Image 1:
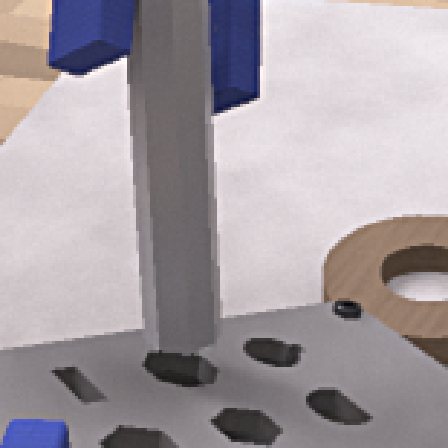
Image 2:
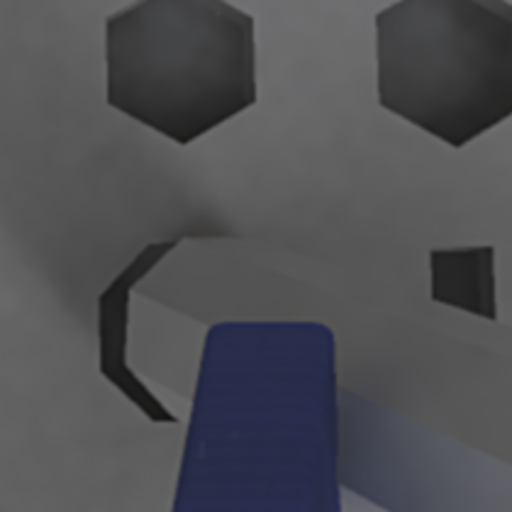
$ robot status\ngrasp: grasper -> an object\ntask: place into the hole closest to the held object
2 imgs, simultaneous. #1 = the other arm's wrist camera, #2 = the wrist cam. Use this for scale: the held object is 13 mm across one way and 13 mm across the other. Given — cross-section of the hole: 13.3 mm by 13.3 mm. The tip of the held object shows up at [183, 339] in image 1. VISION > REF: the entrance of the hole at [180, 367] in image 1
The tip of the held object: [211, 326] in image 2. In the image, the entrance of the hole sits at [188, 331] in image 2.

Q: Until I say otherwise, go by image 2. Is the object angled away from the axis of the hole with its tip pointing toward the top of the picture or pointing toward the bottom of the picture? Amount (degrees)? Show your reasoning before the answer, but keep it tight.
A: Tip at [211, 326]
50 mm back along its center line: [486, 452]
If it were straight, that would be at [350, 284]
The difference has a component of 165.9 px toward the bottom of the picture
At about 18.33 px/mm, that's 165.9 / 18.33 = 9.1 mm
Its rear end leans asin(9.1 / 50) = 10° that way, so its tip points toward the top of the picture
Answer: Up, 10°

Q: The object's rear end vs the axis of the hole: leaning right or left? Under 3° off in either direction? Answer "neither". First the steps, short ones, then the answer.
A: Tip at [211, 326]
50 mm back along its center line: [486, 452]
If it were straight, that would be at [350, 284]
The difference has a component of 143.5 px right
At about 17.74 px/mm, that's 143.5 / 17.74 = 8.1 mm
Its rear end leans asin(8.1 / 50) = 9° that way, so its tip points left
Answer: Right

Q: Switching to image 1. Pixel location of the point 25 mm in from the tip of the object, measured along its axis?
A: [175, 205]

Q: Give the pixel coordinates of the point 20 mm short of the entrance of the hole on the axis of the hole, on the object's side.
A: [201, 268]

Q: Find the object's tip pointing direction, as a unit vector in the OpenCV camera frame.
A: [0.02, 0.93, 0.37]

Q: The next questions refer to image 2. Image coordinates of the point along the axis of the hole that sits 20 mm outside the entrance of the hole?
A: [230, 318]

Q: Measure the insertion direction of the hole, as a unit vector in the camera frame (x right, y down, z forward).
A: [-0.26, 0.14, 0.95]

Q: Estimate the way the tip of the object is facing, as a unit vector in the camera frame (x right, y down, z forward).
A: [-0.41, -0.05, 0.91]

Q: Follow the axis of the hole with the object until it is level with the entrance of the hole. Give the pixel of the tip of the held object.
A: [199, 329]

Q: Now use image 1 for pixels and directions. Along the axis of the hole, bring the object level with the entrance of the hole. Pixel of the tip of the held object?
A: [177, 368]
